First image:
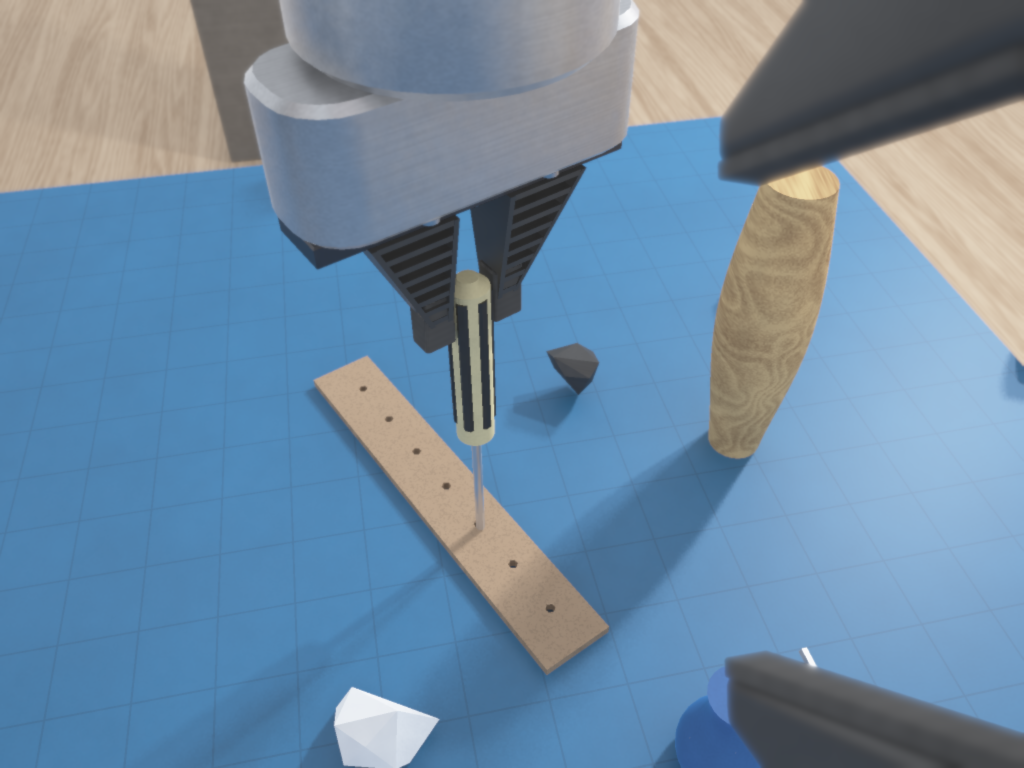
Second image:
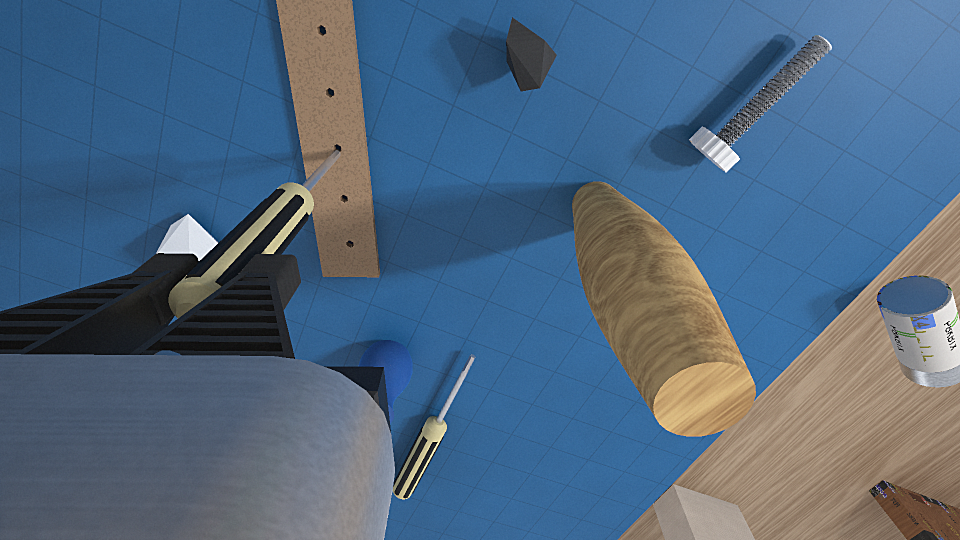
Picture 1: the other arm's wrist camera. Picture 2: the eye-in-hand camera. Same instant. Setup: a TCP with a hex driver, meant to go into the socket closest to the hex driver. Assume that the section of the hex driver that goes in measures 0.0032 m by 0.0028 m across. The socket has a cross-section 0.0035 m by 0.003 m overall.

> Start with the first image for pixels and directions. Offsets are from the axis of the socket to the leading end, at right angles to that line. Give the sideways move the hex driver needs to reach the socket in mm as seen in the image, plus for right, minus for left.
-0.8 mm
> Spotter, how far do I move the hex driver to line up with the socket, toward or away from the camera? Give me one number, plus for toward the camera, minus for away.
-1.8 mm
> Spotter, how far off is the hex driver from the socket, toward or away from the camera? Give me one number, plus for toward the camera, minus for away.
+1.8 mm
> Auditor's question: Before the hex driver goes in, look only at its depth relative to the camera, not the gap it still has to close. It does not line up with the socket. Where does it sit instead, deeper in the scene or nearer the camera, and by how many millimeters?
Nearer the camera, 1.8 mm
